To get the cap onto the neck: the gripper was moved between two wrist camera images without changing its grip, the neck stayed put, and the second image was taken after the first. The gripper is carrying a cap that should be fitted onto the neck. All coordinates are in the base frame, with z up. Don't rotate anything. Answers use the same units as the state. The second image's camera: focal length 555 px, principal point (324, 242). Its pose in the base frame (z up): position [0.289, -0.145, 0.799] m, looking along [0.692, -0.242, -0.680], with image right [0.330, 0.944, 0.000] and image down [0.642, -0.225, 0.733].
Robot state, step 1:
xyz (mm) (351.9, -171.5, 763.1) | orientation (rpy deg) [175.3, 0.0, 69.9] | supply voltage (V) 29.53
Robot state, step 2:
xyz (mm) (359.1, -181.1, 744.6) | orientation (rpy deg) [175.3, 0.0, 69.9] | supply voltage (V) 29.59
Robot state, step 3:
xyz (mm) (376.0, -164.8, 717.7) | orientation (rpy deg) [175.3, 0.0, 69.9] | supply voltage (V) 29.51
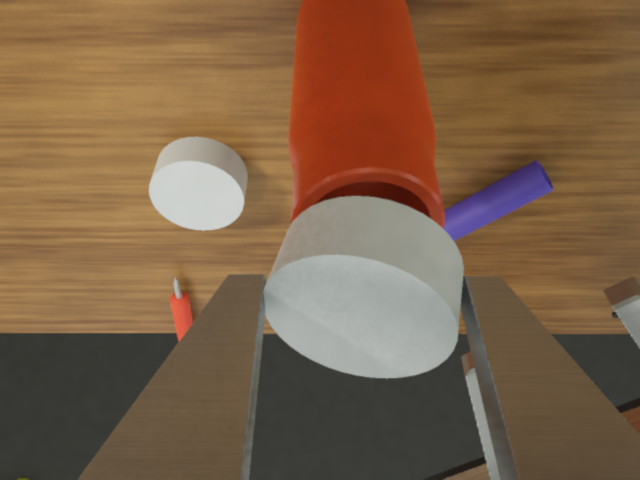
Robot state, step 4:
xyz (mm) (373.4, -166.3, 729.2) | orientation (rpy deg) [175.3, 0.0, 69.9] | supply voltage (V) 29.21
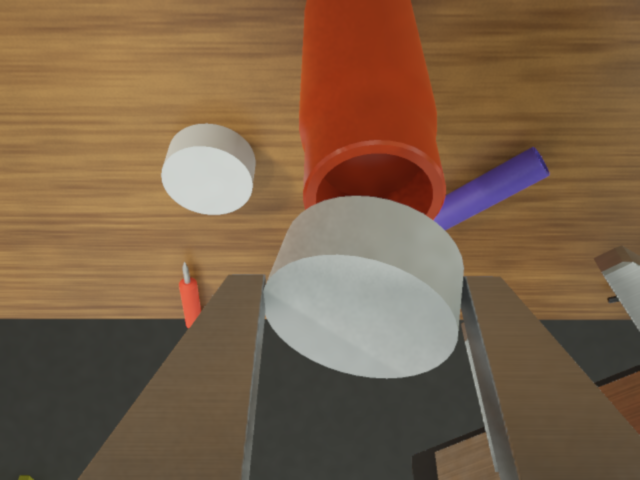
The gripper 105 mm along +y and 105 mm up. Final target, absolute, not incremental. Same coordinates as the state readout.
(373.4, -61.3, 834.2)
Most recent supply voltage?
29.21 V
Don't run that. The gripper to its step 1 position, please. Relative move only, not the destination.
(-21.5, -5.2, 33.9)
